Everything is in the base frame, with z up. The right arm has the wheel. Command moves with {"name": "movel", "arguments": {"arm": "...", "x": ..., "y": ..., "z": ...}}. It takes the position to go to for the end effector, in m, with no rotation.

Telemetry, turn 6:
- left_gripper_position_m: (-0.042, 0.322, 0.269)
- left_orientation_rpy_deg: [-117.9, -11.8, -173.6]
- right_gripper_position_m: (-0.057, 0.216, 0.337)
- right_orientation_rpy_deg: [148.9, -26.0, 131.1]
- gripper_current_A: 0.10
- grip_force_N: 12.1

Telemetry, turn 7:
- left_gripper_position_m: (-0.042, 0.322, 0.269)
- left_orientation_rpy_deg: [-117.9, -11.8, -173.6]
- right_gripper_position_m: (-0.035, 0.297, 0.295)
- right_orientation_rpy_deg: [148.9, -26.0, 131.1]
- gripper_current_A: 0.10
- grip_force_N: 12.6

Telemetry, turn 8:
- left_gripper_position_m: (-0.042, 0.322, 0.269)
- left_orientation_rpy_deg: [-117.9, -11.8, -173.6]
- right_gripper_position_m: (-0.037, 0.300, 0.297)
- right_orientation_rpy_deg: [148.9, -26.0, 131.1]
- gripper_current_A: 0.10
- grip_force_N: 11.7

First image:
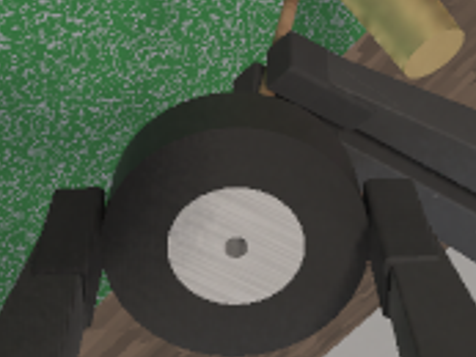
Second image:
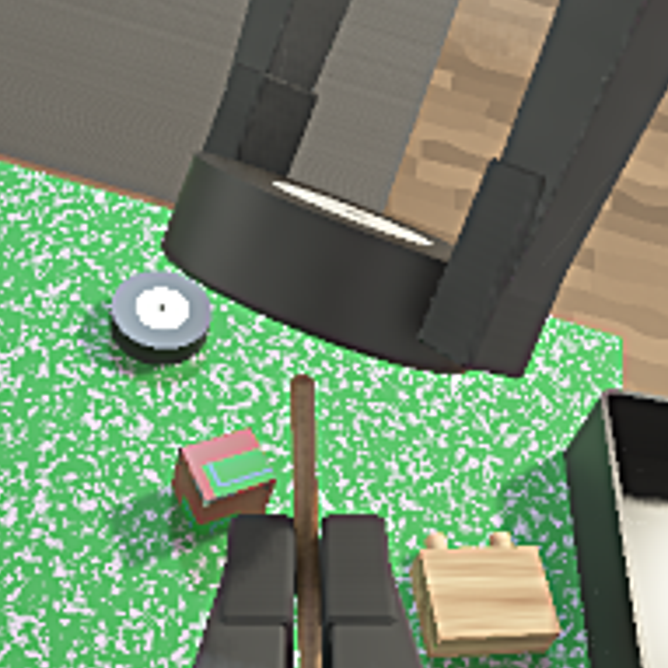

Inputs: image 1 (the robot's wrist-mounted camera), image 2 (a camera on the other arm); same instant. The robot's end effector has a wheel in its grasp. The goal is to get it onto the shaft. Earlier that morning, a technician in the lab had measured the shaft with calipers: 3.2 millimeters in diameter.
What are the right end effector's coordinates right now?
(-0.037, 0.300, 0.297)

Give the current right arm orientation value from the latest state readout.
[148.9, -26.0, 131.1]
